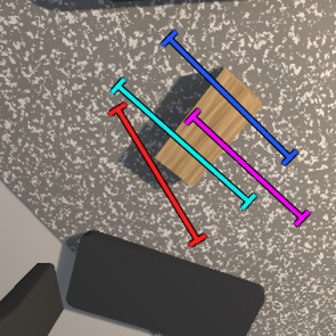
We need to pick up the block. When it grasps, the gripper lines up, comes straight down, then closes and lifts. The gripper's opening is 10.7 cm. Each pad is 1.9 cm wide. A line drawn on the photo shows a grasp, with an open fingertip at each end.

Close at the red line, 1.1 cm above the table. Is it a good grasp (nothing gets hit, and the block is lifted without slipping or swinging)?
No
